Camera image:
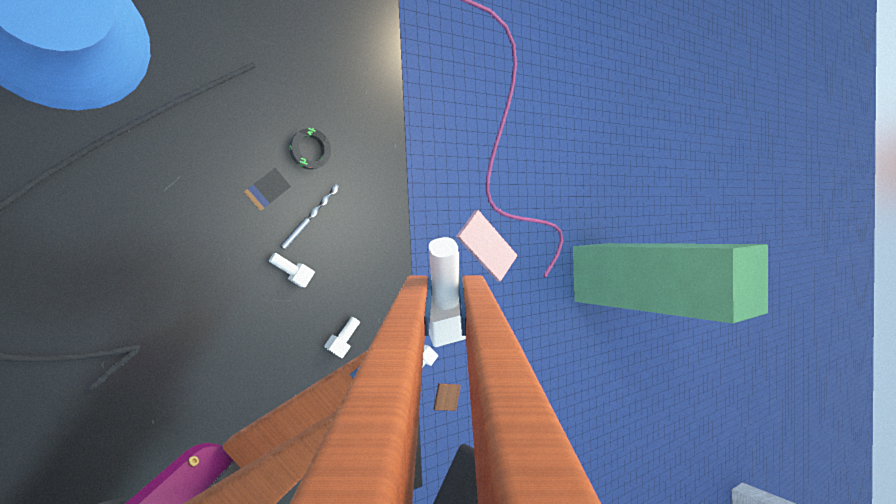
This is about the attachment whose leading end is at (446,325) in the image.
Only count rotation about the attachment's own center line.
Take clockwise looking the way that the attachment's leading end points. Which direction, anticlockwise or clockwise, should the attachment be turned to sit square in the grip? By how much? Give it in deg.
Clockwise, 18 degrees

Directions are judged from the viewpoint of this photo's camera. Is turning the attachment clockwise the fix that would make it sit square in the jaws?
Yes
